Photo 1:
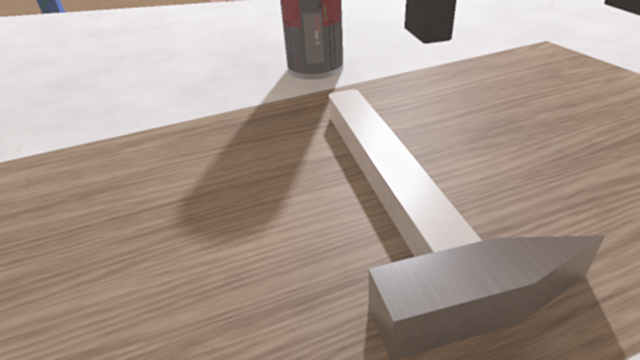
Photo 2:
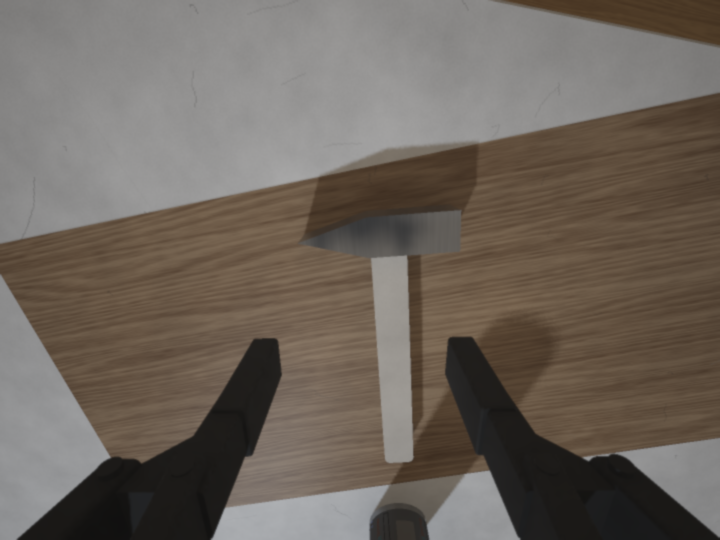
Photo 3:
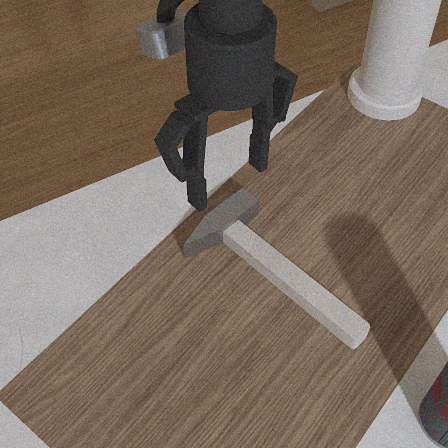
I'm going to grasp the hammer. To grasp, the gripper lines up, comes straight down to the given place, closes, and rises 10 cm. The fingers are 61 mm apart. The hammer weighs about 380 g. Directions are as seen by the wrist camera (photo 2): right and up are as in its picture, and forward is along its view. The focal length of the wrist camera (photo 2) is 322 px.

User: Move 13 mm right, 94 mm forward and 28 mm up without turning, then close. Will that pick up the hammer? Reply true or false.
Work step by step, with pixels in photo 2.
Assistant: Open fingertips: [335, 276] and [428, 275]
Their height above the table: 7 mm
Way in: clear.
The fingers overlap it by 11 mm from their tips.
Width at the pads: 21 mm
Once gripped, the pads press on it head-on.
Weight: about 380 g
Center of mass: [392, 247], 21 mm horizontally from the middle of where it's gripped
The pads can hold that.
Answer: true

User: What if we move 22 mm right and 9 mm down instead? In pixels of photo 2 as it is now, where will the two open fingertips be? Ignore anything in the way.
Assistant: [340, 380] and [505, 379]

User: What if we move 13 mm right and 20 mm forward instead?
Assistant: [321, 343] and [463, 342]

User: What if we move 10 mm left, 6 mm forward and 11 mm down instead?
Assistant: [259, 382] and [416, 381]

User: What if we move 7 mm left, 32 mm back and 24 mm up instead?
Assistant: [226, 301] and [453, 299]
